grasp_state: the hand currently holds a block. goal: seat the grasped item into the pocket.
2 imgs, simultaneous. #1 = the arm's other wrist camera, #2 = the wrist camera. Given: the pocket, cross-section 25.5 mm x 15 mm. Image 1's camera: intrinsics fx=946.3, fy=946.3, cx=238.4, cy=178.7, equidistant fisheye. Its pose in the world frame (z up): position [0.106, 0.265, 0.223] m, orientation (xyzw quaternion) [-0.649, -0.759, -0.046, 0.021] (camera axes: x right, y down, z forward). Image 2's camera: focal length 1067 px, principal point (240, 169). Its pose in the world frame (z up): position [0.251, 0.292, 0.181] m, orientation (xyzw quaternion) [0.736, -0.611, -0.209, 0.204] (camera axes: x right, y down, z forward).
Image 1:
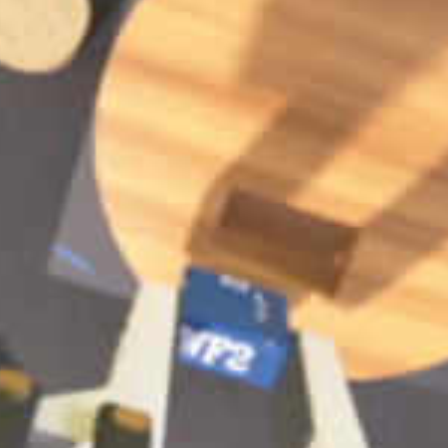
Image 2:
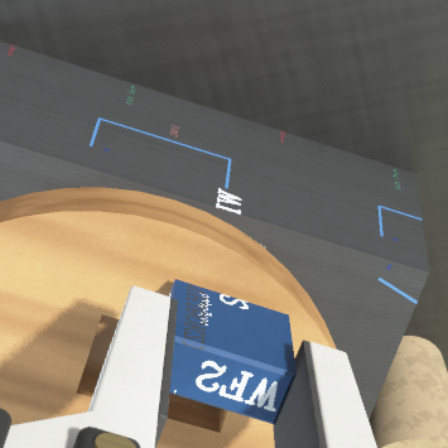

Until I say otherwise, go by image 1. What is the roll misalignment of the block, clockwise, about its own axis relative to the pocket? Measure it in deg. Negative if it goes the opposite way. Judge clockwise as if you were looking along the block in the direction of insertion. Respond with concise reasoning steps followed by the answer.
Across its leading end, its midline runs from (180, 284) to (273, 314)
Matched to the pocket, that would run from (180, 285) to (274, 313)
So it's rolled about 1° clockwise
=> 1
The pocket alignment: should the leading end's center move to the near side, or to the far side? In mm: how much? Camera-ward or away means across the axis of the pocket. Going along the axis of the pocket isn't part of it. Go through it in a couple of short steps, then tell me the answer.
Image 1: leading end at (227, 299), pocket at (283, 244)
Image 2: leading end at (223, 319), pocket at (162, 374)
Let g be the gap along the axis, d the offset away from image 1's camera, and s the offset to the right in image 1
s ≈ -10.5 mm
In image 1 it looks 9.4 mm out along the axis: 0.41 g + 0.91 d + 0.07 s = 9.4
In image 2 it looks -9.4 mm out along the axis: 0.46 g - 0.89 d + 0.08 s = -9.4
Solving: g = 1.6 mm, d = 10.4 mm
=> 10.4 mm to the near side
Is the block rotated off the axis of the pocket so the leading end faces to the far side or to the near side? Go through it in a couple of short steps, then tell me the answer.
If it were straight, the block would be seen about 27° from end-on
It's seen about 25° from end-on
Its tail end leans 27 - 25 = 2° to the near side, so its leading end points to the far side
=> Far side
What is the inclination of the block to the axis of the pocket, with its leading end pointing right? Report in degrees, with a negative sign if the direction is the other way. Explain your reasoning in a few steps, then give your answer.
Leading end at (227, 299)
20 mm back along its center line: (228, 351)
If it were straight, that would be at (224, 354)
The difference has a component of 3.5 px right
At about 6.0 px/mm, that's 3.5 / 6.0 = 0.6 mm
Its tail end leans asin(0.6 / 20) = 2° that way, so its leading end points left
=> -2
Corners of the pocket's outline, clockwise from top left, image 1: (230, 186), (363, 229), (333, 298), (204, 258)
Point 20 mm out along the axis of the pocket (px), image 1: (287, 293)
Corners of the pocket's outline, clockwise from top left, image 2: (101, 314), (248, 356), (219, 432), (76, 392)
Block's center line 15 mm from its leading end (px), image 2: (223, 363)
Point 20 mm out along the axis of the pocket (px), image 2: (158, 436)
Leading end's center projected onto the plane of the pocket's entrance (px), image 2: (222, 315)
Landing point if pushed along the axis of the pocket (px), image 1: (227, 295)
